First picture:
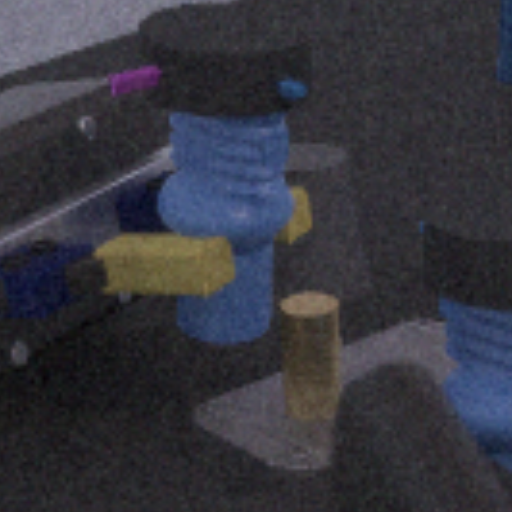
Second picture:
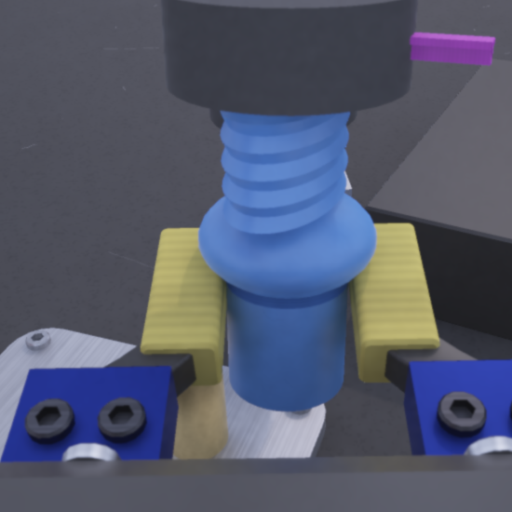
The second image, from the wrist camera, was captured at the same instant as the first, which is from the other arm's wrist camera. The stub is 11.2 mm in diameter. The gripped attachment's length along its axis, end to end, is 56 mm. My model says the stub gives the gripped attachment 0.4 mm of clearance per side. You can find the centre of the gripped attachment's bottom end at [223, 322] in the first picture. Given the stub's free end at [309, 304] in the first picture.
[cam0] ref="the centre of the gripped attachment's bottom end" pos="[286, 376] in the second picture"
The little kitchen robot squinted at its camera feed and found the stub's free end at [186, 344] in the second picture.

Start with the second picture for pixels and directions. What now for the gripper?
Tilt the gripped attachment's top 2° left and 6° closer to the camera, pivoting on its bottom. Move the gripped attachment 15 mm left and 11 mm farther from the camera. Then slide it straight on.
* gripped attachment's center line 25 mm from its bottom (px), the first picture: [225, 195]
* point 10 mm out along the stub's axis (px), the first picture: [306, 254]
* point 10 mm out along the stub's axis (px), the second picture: [179, 295]
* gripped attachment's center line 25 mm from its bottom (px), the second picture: [287, 226]
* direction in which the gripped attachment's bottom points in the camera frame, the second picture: [0.00, 0.89, 0.45]
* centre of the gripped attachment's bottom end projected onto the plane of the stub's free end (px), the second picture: [286, 381]
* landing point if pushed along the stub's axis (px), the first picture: [223, 327]
